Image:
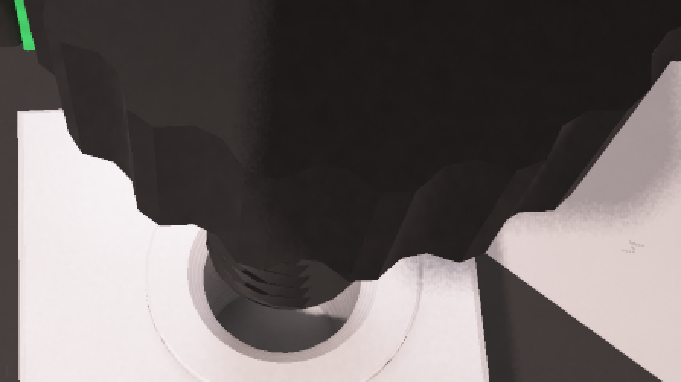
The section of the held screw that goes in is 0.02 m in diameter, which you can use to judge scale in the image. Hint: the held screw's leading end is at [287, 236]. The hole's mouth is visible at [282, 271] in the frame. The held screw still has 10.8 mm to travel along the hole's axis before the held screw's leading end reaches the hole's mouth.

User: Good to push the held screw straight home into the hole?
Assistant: Yes. It's lined up and straight, so push it straight in.
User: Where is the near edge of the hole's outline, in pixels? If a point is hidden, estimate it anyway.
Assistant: [272, 347]
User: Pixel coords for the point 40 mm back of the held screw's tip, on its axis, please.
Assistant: [329, 32]
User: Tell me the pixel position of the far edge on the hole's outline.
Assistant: [292, 199]
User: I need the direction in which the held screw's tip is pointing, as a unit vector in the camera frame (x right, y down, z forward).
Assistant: [-0.01, 0.24, 0.97]
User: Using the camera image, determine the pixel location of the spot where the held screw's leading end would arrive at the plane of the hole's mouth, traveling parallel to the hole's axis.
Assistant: [283, 271]
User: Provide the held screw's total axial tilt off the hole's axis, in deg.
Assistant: 2 degrees
